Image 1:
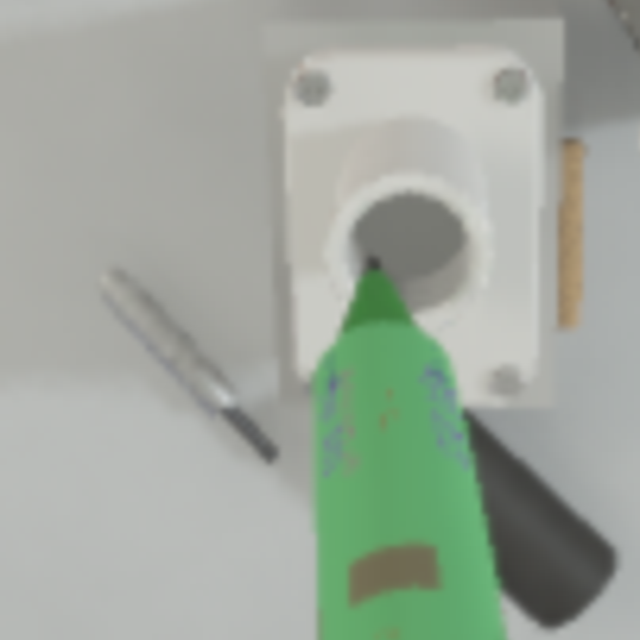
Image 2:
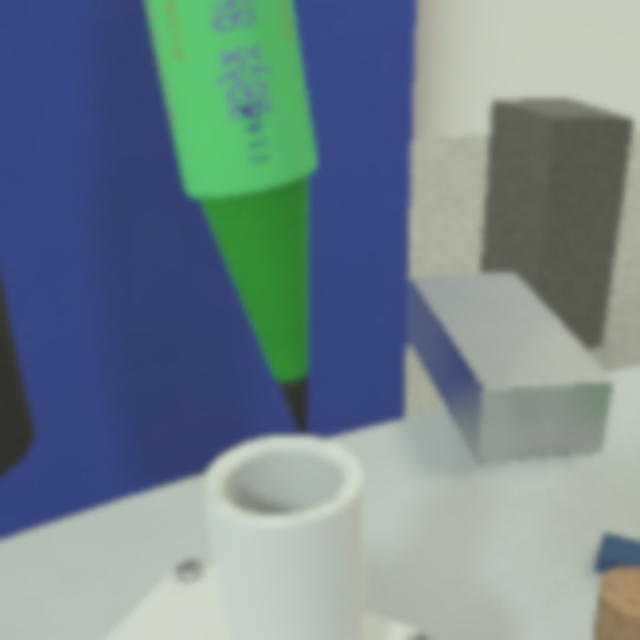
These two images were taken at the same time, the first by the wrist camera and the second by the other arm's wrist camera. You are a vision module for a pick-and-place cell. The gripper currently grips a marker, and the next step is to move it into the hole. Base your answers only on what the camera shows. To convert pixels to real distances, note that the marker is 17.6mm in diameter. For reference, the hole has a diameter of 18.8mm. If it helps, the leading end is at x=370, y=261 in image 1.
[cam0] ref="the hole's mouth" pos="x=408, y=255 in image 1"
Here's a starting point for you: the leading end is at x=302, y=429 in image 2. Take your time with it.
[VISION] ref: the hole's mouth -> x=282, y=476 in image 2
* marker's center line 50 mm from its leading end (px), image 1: x=387, y=418
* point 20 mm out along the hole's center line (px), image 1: x=406, y=294
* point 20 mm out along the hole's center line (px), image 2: x=274, y=360
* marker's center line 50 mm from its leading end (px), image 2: x=240, y=115
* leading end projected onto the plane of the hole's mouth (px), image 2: x=304, y=460
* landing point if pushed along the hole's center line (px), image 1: x=372, y=250
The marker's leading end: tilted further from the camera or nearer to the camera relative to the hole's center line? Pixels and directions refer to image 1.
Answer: nearer
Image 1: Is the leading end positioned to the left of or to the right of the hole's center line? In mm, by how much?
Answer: left, 5.5 mm
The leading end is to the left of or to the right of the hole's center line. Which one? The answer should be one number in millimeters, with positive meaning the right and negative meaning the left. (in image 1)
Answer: -5.5
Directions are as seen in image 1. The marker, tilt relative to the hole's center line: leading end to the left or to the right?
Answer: left
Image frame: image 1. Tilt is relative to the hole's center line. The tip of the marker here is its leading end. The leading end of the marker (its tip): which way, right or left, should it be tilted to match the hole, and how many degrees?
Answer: Right, 5°
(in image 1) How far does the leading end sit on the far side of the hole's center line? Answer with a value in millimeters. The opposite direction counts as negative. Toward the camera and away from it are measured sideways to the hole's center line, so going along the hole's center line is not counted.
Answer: -0.3
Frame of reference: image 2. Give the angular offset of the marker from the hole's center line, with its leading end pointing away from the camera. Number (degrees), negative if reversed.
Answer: 0
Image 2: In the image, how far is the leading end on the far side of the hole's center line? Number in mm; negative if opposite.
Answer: 4.1
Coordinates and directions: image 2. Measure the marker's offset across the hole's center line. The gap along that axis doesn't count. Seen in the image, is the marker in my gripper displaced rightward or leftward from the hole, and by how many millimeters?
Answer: Rightward, 3.6 mm
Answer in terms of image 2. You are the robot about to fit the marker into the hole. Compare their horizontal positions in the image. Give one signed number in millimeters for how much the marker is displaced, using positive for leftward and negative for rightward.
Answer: -3.6 mm
